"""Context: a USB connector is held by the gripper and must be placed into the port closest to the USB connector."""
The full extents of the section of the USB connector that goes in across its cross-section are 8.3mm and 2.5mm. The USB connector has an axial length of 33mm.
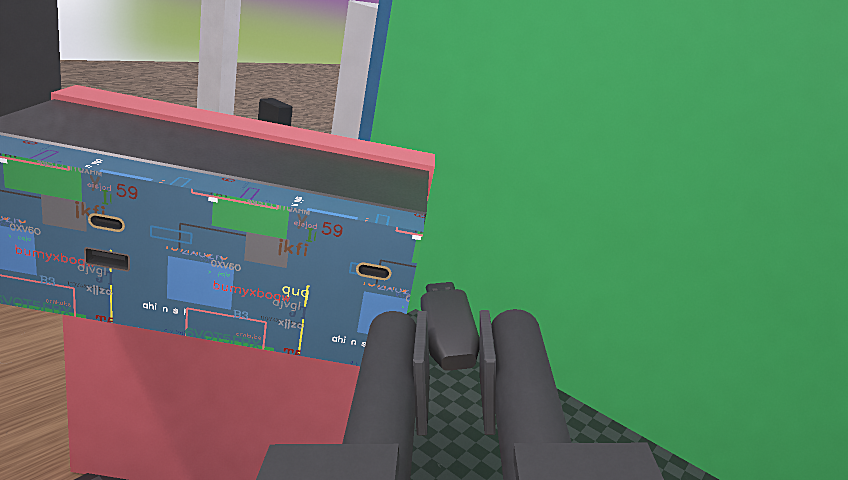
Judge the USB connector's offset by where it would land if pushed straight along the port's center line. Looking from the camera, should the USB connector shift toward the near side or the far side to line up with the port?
Near side
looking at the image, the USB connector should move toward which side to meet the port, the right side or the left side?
the left side
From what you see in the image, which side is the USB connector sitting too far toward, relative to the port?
The right
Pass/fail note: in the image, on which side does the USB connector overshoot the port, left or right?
Right
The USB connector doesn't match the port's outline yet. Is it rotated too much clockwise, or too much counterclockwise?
It's rotated too much counterclockwise.
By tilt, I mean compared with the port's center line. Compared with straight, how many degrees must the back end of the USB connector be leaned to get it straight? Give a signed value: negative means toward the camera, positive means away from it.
-7°
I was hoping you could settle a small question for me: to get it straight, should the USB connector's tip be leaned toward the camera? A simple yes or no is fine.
No
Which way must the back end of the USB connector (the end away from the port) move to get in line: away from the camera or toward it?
Toward it
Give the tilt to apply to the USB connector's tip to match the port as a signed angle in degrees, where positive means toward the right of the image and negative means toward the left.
+9°
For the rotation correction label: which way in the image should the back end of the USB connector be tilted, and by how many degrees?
Left, 9°
